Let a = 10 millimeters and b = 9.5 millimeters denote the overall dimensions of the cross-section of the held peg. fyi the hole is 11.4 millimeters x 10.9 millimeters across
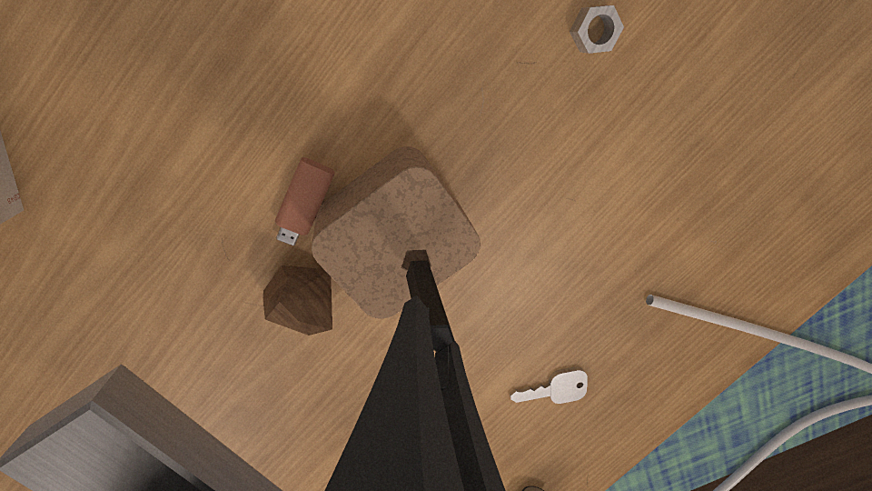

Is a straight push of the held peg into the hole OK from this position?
Yes. It's lined up and straight, so slide it straight in.
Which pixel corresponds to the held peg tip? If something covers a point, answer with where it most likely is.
[419, 270]
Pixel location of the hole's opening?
[416, 262]
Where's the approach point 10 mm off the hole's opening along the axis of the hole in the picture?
[419, 274]
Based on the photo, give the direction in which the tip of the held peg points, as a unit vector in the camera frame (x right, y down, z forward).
[-0.16, -0.40, 0.90]
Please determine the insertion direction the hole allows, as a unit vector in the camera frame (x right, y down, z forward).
[-0.16, -0.40, 0.90]
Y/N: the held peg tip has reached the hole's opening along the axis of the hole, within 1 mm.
No
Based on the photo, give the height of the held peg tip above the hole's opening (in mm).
7.0
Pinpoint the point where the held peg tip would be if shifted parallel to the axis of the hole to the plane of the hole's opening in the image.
[416, 262]
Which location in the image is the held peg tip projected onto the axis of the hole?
[418, 270]
